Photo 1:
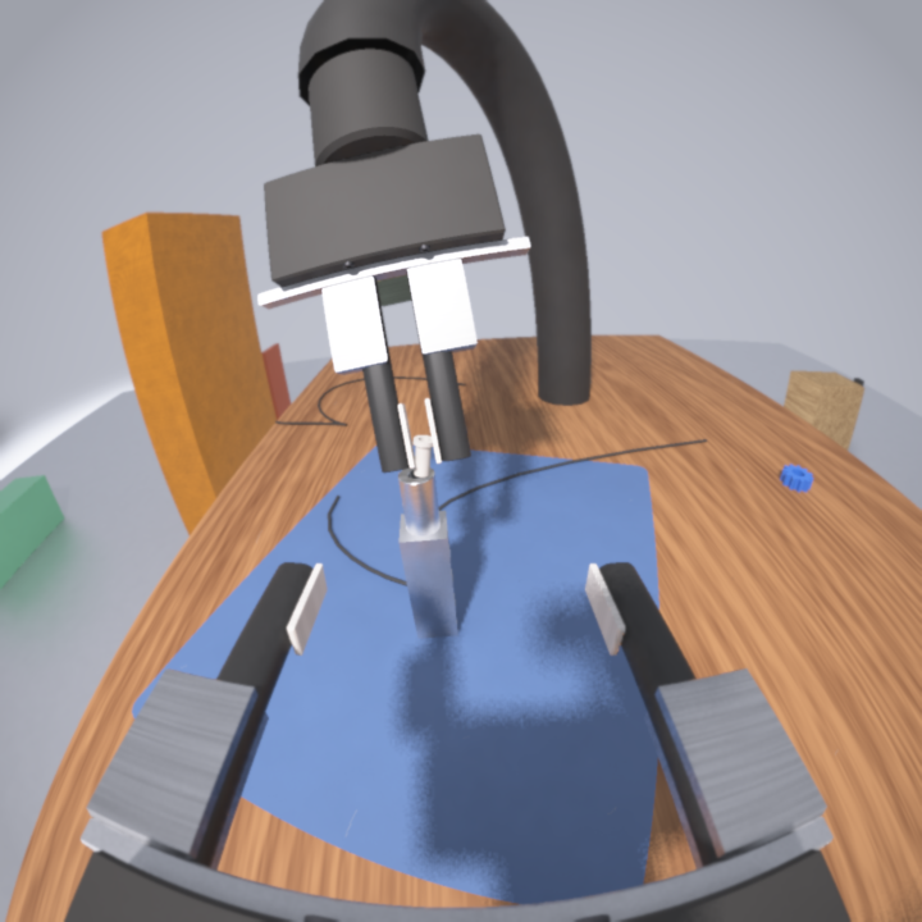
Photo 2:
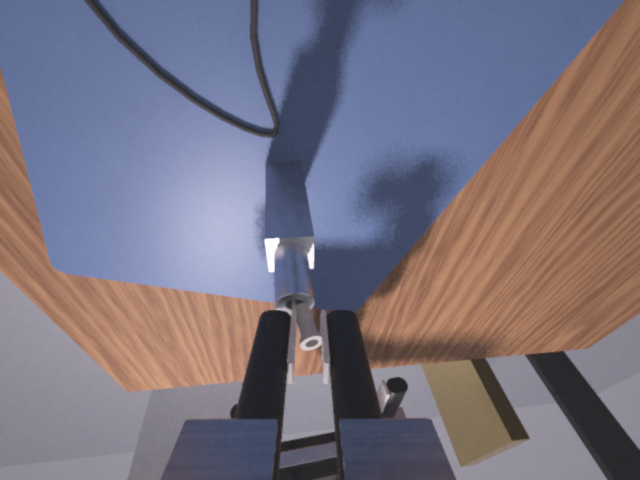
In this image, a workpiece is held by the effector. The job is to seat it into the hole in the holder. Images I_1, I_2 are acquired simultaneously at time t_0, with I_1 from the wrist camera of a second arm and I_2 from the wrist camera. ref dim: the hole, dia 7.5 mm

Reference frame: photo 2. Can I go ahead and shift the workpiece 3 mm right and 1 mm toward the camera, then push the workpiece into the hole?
No. That move goes the wrong way. Swing the workpiece's back end 9° left and 3° away from the camera, pivoting on its tip. Shift the workpiece 3 mm left and 1 mm toward the camera. Then slide it straight in.
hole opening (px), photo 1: (416, 473)
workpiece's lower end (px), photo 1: (421, 473)
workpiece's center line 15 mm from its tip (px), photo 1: (423, 443)
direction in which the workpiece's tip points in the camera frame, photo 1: [-0.09, 0.90, 0.42]
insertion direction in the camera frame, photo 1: [0.07, 0.88, 0.47]
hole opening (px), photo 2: (294, 305)
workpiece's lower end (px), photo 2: (301, 308)
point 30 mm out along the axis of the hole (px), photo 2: (300, 378)
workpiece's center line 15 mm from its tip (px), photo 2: (310, 339)
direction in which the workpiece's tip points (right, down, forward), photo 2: [-0.27, -0.62, 0.74]
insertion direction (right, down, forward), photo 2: [-0.11, -0.68, 0.73]
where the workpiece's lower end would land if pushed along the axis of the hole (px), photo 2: (301, 306)
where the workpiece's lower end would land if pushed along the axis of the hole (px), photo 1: (422, 474)
